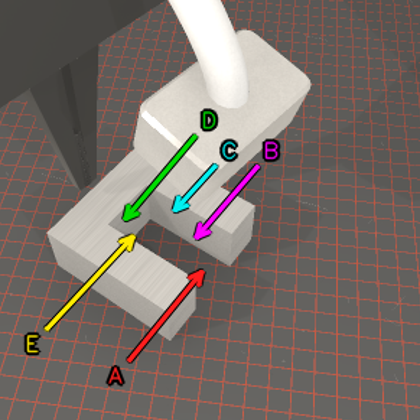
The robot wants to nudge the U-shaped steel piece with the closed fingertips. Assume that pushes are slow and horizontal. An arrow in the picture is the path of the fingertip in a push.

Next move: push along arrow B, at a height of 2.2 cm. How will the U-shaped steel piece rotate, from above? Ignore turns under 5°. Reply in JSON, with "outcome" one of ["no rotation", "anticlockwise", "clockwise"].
{"outcome": "clockwise"}
